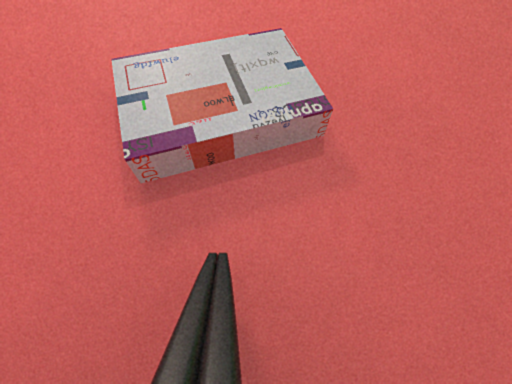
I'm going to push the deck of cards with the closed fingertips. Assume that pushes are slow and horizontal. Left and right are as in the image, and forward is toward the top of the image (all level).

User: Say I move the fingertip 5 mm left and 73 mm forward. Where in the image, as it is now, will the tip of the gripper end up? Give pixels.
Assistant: (217, 102)

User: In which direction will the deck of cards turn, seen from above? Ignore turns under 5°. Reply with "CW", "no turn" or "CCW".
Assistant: no turn
